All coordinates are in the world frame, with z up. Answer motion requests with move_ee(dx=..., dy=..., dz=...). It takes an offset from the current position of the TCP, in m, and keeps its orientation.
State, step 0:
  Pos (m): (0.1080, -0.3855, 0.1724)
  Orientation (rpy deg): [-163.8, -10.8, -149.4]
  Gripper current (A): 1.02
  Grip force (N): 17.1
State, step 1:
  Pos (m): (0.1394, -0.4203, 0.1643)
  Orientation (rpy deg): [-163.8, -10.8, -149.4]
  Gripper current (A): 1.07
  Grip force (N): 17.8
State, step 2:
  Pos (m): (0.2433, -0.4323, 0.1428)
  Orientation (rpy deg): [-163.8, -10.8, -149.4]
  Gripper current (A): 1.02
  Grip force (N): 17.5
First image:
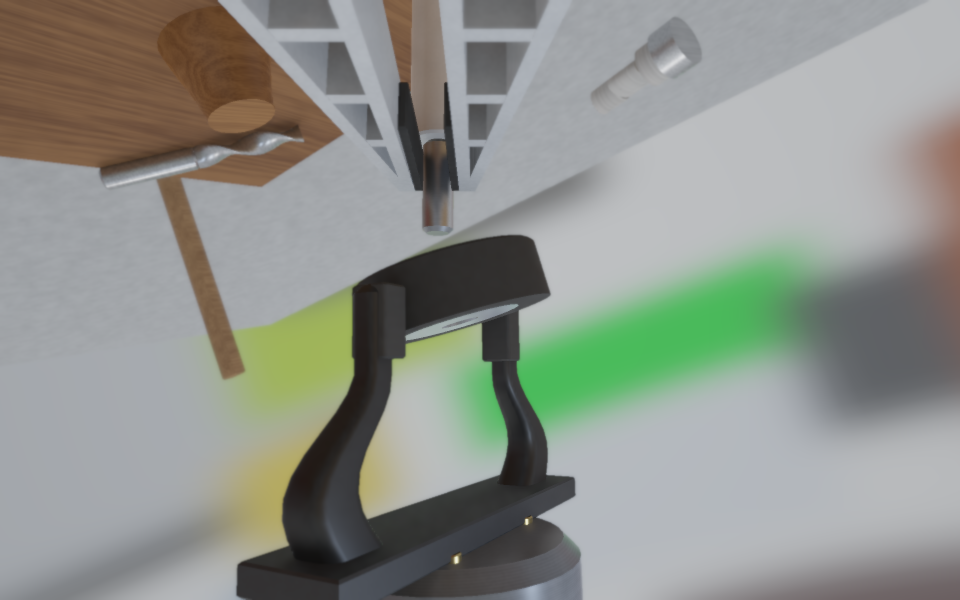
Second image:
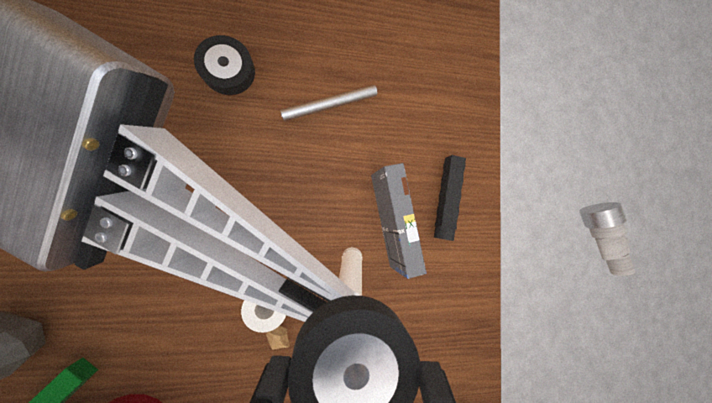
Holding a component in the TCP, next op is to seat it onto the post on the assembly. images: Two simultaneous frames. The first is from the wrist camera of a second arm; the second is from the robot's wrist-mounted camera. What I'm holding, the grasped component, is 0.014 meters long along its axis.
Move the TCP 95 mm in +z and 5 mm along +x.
move_ee(dx=0.0050, dy=0.0000, dz=0.0950)

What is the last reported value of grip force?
17.5 N

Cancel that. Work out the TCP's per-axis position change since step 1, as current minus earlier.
(0.1039, -0.0120, -0.0215)
